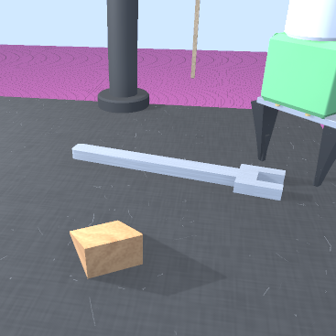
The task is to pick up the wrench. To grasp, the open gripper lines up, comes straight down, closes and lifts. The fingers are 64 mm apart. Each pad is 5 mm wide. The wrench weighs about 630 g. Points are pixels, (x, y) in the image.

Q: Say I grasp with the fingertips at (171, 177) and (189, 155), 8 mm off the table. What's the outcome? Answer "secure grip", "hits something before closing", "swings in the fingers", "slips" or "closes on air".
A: secure grip
